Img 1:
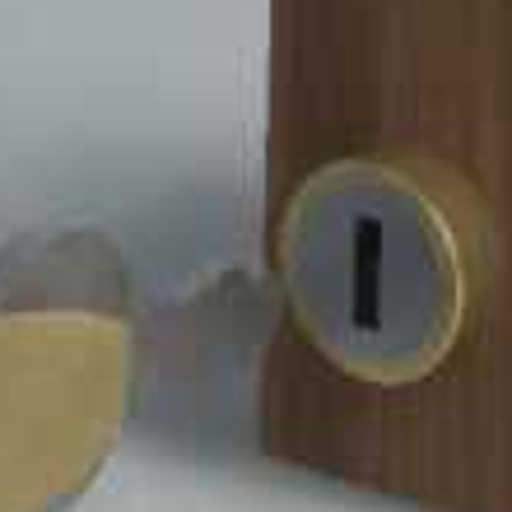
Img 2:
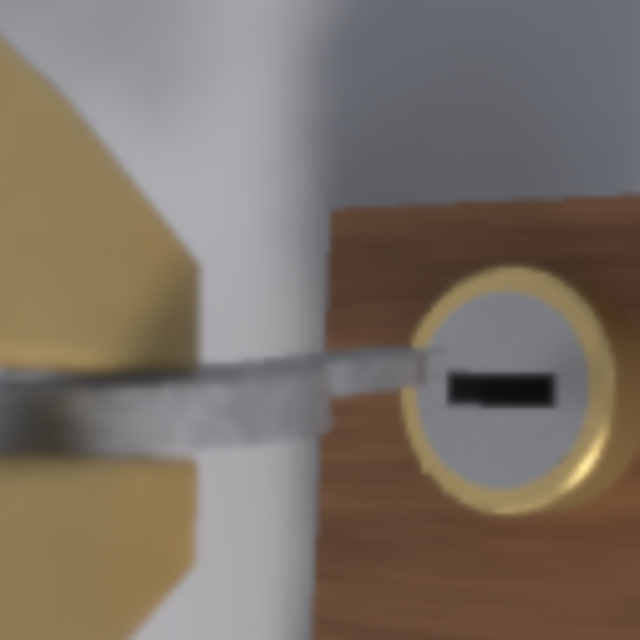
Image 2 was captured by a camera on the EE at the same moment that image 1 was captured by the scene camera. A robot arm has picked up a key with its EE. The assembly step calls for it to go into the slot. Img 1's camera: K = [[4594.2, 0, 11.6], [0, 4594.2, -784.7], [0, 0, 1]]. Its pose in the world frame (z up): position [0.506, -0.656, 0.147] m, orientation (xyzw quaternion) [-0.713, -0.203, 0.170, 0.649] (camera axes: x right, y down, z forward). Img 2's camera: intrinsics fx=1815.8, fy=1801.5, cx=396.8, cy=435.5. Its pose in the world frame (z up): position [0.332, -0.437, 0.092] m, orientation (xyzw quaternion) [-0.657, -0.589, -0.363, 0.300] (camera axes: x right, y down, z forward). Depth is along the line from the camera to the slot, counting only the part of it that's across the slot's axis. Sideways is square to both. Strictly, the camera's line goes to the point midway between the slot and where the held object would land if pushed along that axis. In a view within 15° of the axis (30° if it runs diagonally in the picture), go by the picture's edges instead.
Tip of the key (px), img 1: [272, 299]
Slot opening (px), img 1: [367, 273]
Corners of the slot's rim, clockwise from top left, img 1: [355, 214], [382, 221], [378, 332], [352, 324]
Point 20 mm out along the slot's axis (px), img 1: [221, 333]
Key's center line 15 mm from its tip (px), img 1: [179, 328]
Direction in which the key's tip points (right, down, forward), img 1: [0.53, 0.05, 0.85]
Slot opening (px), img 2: [501, 389]
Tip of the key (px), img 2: [421, 361]
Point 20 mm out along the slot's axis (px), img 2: [344, 374]
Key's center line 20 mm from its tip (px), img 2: [273, 382]
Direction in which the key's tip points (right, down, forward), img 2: [0.45, -0.10, 0.89]
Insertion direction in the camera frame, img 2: [0.56, 0.03, 0.83]
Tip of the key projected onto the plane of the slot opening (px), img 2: [504, 371]
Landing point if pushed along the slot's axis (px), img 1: [353, 266]
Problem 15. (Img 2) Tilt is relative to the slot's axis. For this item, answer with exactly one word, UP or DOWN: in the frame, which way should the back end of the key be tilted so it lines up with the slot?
UP
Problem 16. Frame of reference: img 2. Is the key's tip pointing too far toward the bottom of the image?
No
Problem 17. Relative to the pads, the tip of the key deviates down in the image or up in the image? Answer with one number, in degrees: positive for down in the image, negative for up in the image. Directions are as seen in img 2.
-5.8
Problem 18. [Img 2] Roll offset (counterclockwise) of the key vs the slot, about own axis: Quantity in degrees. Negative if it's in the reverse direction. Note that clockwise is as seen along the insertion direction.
0.6
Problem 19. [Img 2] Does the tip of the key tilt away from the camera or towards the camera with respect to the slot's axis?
Away
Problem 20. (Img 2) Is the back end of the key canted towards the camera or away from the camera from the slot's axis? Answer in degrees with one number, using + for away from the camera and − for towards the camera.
-7.6
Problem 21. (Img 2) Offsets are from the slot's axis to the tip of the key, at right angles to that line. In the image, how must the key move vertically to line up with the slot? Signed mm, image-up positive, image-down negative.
-1 mm
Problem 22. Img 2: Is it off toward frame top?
Yes
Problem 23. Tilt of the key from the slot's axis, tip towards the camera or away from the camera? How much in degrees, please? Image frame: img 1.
9.7° away
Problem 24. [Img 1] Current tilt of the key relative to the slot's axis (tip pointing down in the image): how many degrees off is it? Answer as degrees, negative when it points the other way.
2.4
